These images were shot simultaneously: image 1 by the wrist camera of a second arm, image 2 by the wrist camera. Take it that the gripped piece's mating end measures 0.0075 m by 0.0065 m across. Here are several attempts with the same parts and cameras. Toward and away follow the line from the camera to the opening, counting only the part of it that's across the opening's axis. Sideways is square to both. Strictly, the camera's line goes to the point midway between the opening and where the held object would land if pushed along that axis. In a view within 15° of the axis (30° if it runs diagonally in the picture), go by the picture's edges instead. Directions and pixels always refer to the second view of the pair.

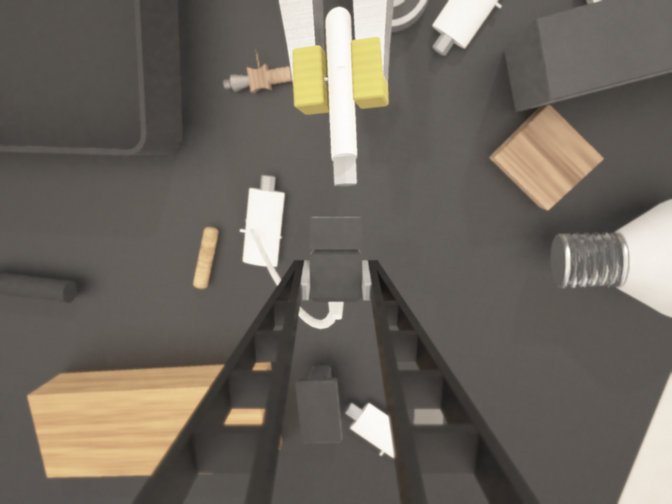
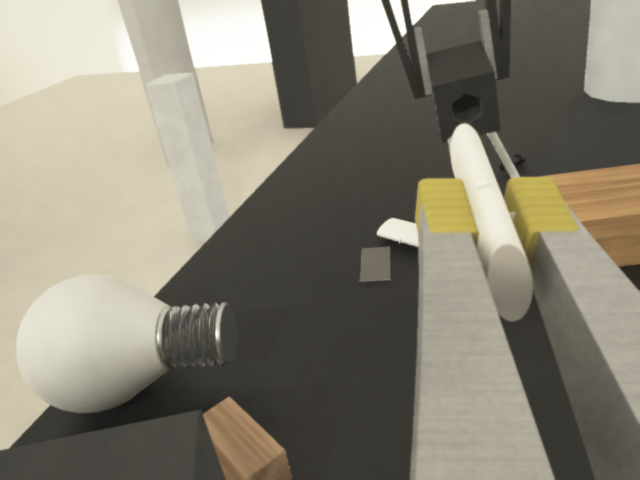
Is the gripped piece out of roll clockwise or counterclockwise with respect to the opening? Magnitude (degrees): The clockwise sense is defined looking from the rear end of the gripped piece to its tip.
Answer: Counterclockwise, 1°
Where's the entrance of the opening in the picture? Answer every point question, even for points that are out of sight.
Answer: x=467, y=108
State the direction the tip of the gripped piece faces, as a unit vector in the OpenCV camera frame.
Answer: [0.03, -0.64, 0.77]
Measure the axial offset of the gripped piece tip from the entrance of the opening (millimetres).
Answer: 10 mm

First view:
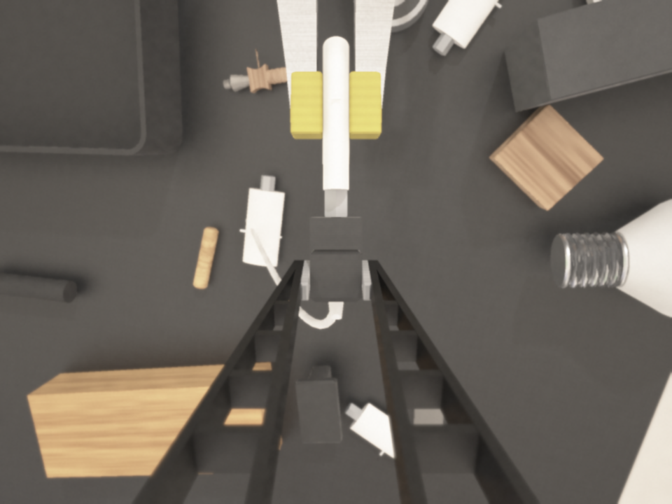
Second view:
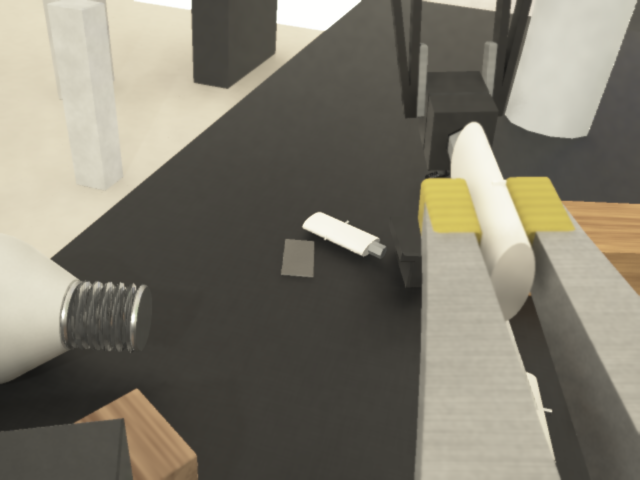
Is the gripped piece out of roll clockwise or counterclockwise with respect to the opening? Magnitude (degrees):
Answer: 0°
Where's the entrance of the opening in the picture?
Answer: x=462, y=142
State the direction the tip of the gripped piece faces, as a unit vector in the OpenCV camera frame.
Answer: [0.03, -0.64, 0.77]
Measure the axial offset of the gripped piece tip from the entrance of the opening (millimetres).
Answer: 0 mm

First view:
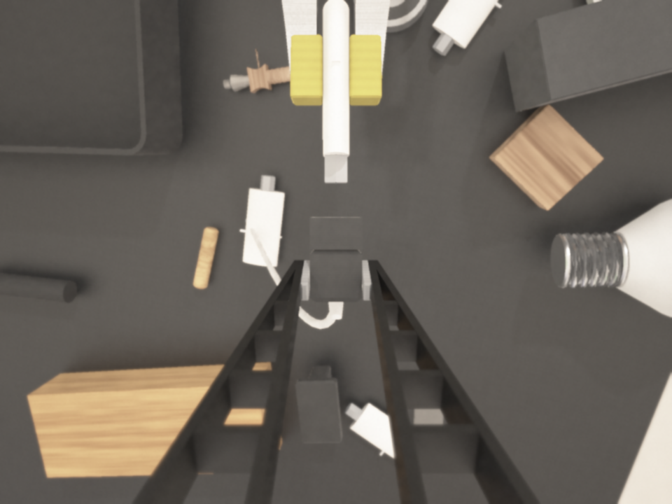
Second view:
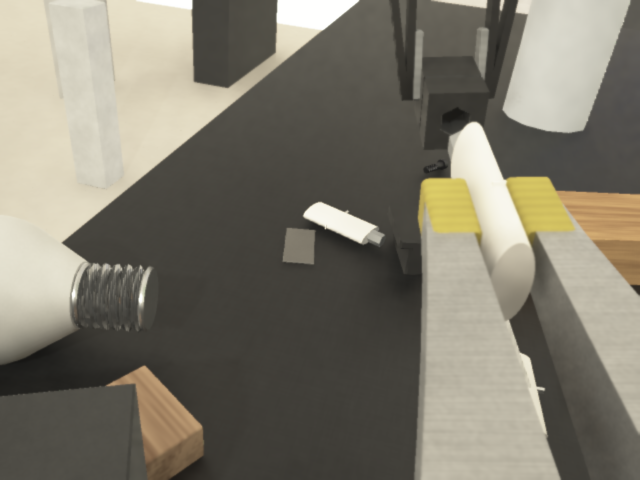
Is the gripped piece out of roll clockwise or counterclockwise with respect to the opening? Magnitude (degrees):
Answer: 0°
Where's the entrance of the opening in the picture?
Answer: x=455, y=122
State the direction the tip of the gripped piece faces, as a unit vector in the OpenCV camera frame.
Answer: [0.03, -0.64, 0.76]
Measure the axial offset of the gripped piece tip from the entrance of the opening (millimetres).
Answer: 10 mm

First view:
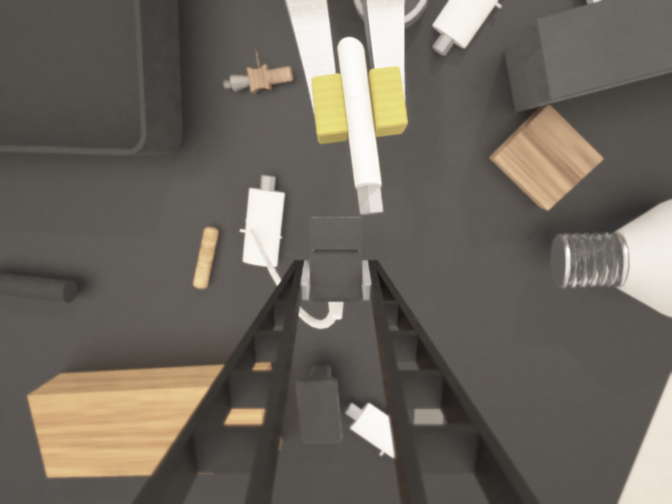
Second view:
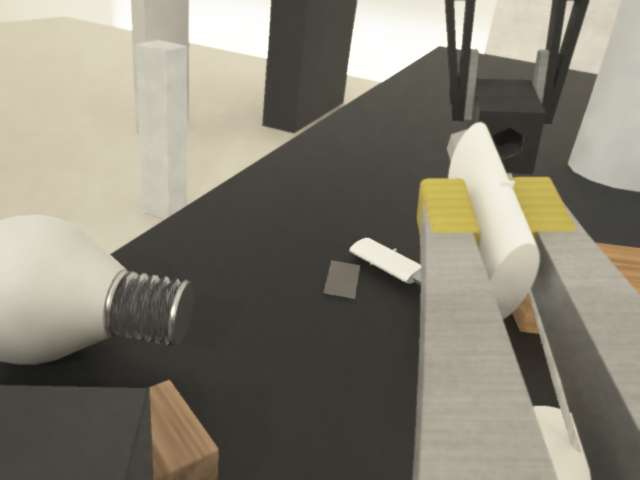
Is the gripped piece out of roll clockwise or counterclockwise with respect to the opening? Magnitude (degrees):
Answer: Clockwise, 9°
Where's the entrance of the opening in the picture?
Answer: x=507, y=143
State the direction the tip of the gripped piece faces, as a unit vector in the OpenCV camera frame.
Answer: [0.03, -0.64, 0.77]
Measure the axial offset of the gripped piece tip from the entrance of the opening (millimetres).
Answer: 1 mm
